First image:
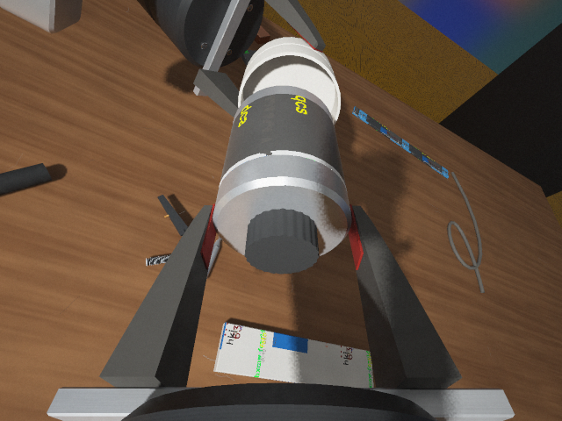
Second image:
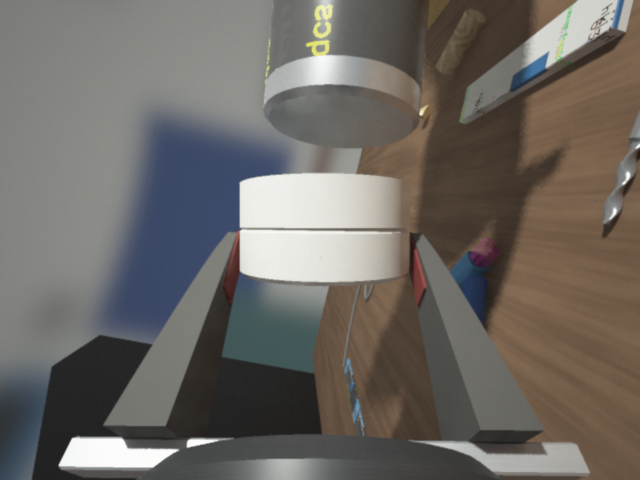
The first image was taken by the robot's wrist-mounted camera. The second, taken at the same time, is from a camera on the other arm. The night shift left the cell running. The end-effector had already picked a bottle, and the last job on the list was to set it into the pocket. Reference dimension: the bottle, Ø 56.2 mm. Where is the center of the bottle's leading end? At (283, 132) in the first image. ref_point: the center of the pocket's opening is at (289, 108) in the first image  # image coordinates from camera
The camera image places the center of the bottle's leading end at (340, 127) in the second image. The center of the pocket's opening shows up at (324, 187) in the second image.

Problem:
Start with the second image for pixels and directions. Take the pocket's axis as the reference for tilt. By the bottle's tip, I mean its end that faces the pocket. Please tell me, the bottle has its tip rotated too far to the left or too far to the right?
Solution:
Too far to the left.

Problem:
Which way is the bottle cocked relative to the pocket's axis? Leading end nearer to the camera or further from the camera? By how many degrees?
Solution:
nearer, 3 deg

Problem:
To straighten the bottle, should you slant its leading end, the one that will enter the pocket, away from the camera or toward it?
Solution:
away

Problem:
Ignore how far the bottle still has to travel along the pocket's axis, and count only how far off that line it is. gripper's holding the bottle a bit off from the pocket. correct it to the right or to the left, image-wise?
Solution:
to the left
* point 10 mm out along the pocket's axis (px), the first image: (289, 115)
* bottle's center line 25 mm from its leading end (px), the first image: (282, 161)
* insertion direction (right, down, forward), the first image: [0.00, -0.70, 0.71]
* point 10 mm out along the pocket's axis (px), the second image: (325, 160)
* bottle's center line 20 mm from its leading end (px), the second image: (344, 73)
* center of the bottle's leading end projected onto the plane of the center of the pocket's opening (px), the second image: (339, 186)
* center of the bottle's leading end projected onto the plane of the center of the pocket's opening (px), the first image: (283, 114)
